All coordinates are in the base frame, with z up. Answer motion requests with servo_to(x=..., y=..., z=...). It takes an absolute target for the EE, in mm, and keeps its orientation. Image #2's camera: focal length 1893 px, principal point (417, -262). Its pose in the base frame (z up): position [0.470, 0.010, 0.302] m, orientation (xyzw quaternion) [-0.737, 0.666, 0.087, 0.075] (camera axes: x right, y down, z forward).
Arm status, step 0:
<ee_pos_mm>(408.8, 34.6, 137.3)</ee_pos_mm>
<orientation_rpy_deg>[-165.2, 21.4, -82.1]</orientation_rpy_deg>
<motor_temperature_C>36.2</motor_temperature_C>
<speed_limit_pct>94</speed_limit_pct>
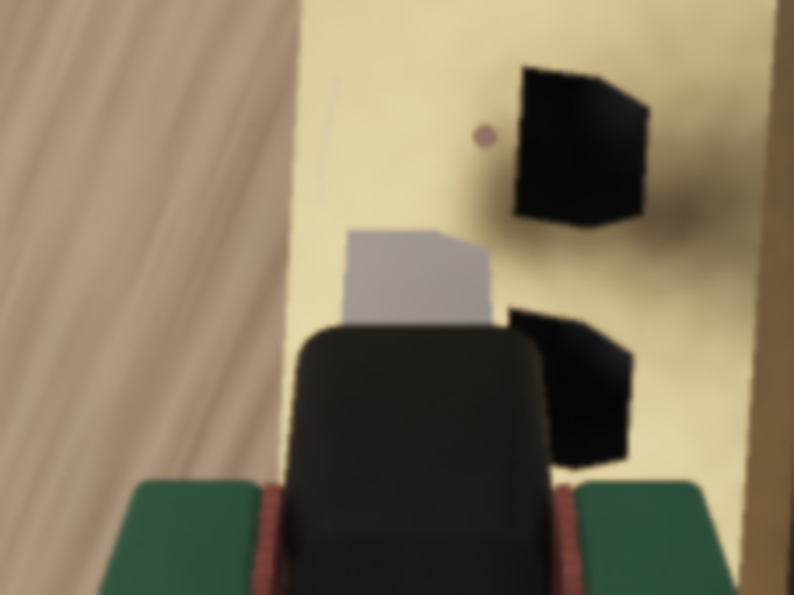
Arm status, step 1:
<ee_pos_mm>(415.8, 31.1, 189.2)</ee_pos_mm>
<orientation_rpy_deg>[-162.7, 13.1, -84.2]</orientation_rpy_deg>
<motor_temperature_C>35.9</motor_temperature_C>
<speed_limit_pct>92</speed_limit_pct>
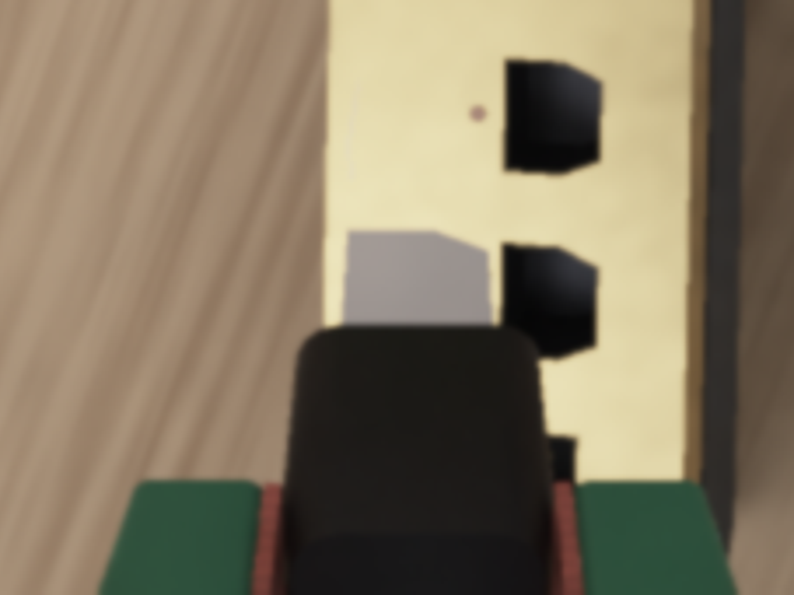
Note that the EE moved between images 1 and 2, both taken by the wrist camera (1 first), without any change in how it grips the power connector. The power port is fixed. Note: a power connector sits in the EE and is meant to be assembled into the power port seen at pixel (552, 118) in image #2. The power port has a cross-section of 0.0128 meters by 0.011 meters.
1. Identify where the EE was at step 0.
(408.8, 34.6, 137.3)
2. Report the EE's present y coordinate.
31.1 mm
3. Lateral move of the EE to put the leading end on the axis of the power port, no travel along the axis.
servo_to(x=416.8, y=31.0, z=189.2)
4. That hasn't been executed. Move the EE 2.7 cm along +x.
servo_to(x=442.8, y=31.1, z=189.2)
